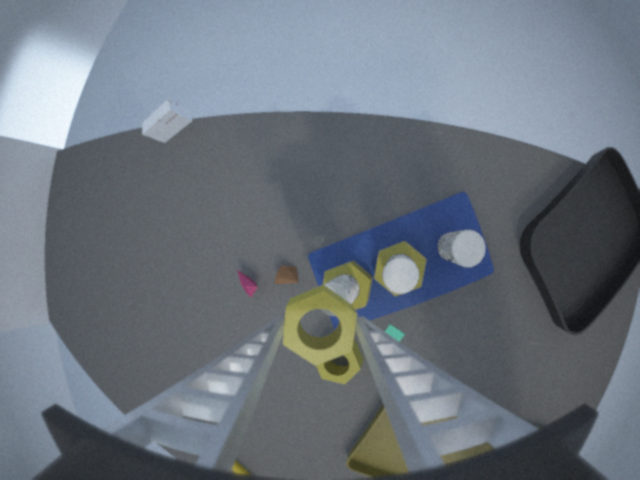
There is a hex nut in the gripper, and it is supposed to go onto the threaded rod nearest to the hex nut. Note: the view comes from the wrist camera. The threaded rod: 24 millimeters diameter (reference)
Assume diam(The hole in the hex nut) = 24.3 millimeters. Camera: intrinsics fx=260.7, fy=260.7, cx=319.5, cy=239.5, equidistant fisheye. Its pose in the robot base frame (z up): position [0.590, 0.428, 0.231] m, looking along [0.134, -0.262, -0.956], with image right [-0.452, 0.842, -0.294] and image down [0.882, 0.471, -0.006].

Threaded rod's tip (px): (332, 299)
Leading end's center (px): (319, 319)
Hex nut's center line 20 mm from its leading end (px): (319, 329)
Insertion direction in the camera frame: [0.29, 0.01, 0.96]
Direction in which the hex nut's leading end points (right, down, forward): [0.00, 0.00, 1.00]
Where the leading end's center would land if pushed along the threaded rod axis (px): (327, 311)
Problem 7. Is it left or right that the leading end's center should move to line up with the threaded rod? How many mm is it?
Right, 4 mm
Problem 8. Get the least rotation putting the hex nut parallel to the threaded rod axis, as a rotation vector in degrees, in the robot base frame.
[15, 8, 0]
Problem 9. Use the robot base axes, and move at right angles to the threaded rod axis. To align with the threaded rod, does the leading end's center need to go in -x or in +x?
-x
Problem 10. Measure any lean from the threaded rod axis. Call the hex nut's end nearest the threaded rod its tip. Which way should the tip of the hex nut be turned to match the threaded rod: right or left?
Right
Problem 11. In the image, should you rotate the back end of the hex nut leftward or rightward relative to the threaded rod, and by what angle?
Leftward, 17°
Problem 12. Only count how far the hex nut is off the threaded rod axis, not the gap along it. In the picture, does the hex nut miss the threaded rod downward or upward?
It misses downward in the picture.
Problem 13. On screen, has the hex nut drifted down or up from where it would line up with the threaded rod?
Down
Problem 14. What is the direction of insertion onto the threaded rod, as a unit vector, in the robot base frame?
[0.00, 0.00, -1.00]
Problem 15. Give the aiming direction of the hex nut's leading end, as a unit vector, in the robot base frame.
[0.13, -0.26, -0.96]
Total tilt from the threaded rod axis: 17 degrees
